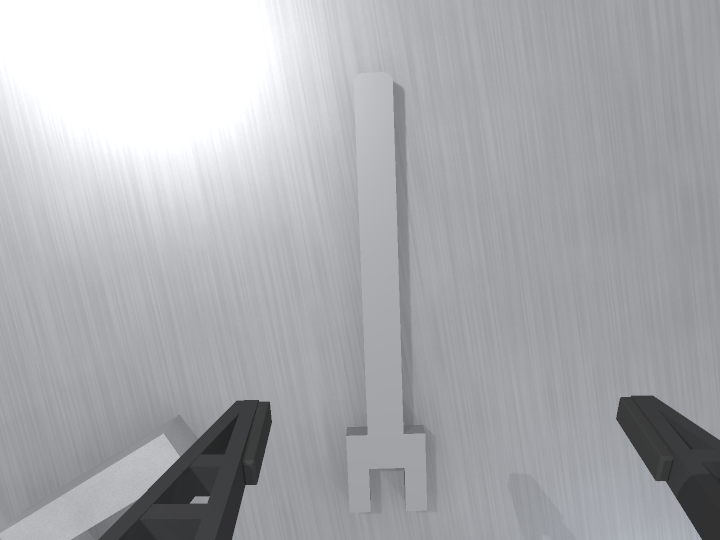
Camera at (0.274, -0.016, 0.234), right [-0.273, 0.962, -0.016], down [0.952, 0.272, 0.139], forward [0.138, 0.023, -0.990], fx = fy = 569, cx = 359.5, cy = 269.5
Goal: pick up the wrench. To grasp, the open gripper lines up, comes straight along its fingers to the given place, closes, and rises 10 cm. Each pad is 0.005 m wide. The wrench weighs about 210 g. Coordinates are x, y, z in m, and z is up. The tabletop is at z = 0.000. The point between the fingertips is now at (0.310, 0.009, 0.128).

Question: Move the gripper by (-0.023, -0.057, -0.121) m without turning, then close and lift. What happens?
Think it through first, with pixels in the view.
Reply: Open fingertips: (198, 202) and (366, 199)
Their height above the table: 0.007 m
Way in: a finger hits the wrench at (379, 206).
Answer: A finger hits the wrench on the way in.
